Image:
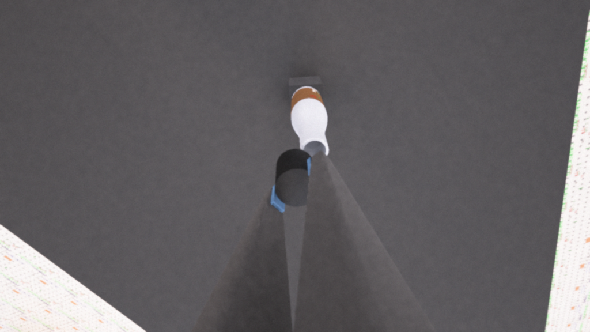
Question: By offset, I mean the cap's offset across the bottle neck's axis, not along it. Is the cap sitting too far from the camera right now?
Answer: Yes
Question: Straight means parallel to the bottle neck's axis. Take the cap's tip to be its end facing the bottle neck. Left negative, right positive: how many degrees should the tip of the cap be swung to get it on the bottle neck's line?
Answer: 2°
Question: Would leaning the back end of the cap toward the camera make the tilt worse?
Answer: Yes
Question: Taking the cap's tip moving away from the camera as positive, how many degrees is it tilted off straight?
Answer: 3°
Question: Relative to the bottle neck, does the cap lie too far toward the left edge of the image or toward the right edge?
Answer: It lies too far toward the left edge.
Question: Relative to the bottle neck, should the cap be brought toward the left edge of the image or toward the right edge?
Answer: It should be brought toward the right edge.
